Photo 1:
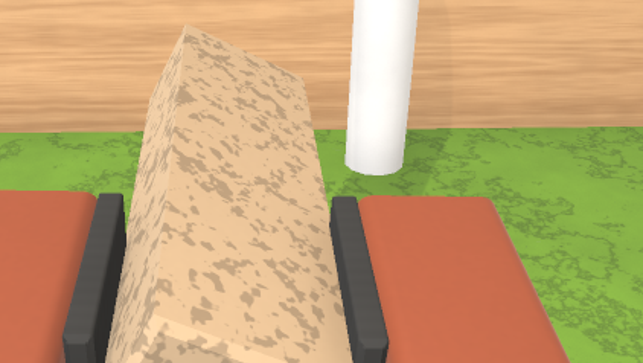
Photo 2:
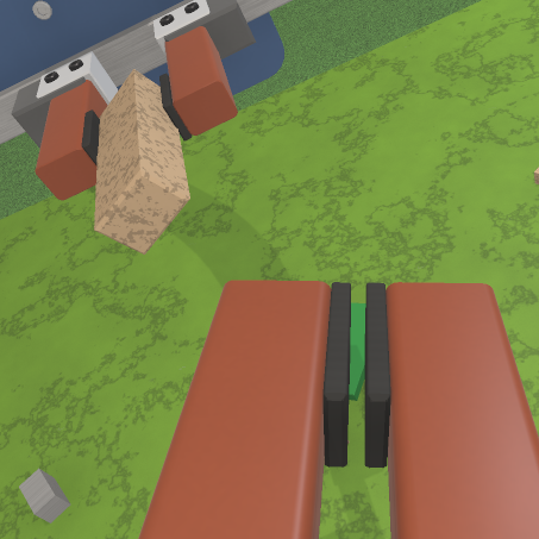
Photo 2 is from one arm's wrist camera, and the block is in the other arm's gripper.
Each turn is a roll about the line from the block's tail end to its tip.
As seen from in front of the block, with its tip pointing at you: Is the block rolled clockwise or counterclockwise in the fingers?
counterclockwise
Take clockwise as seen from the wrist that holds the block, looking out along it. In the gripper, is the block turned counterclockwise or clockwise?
clockwise
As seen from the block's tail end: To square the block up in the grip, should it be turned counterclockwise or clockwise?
counterclockwise
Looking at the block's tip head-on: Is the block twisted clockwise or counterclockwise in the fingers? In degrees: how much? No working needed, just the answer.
25.5° counterclockwise
